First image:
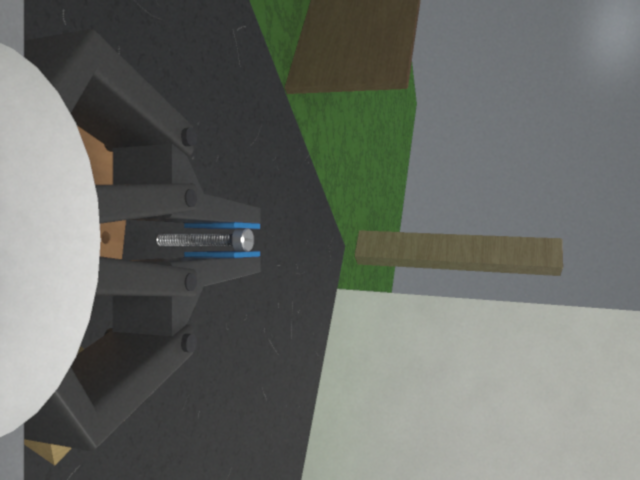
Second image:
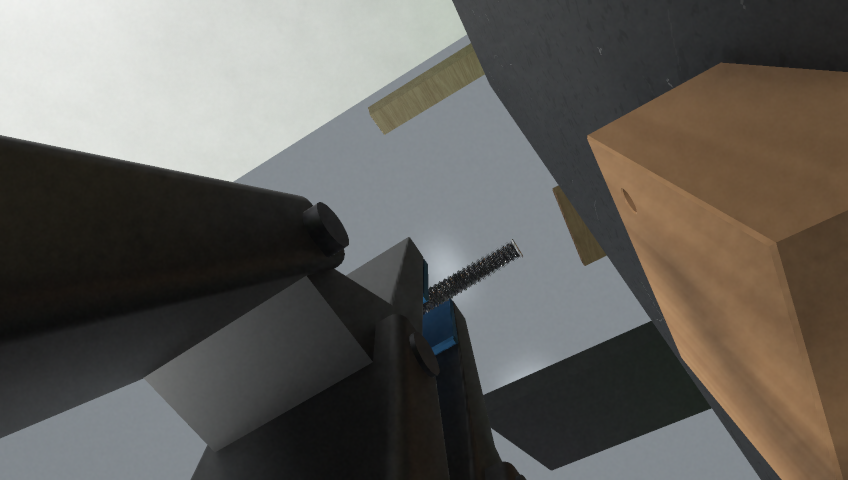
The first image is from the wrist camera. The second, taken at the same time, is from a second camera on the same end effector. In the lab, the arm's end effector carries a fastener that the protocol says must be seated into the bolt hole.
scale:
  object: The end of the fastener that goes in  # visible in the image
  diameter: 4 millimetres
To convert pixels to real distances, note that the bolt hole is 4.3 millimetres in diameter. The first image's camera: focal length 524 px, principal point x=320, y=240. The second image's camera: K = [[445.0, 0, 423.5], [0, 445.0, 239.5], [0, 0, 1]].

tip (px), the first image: x=160, y=239
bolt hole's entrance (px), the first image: x=106, y=237
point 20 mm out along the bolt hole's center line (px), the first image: x=156, y=239
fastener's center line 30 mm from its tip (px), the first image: x=238, y=239
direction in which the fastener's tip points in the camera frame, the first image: [-0.94, 0.00, 0.35]
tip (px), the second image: x=518, y=247
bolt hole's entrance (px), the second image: x=628, y=201
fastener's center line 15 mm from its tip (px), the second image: x=445, y=289
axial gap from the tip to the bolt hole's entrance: 19 mm
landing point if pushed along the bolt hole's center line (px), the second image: x=620, y=195
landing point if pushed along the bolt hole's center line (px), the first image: x=113, y=237
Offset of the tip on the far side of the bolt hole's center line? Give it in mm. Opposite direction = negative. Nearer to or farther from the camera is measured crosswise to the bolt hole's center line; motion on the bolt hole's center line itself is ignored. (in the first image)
3
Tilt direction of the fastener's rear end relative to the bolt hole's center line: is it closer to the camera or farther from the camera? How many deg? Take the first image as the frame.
closer, 3°
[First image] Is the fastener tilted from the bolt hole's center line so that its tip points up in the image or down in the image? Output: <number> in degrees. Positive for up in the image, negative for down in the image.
-2
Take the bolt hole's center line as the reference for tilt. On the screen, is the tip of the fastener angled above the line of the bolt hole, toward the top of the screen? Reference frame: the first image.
No
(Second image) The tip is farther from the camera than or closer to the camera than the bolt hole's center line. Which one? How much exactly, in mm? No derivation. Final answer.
farther, 3 mm
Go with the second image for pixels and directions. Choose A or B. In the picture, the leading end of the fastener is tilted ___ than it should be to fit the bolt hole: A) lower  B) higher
B
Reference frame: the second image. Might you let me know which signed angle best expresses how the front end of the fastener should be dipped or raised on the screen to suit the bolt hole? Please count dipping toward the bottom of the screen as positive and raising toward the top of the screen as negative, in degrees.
+3°
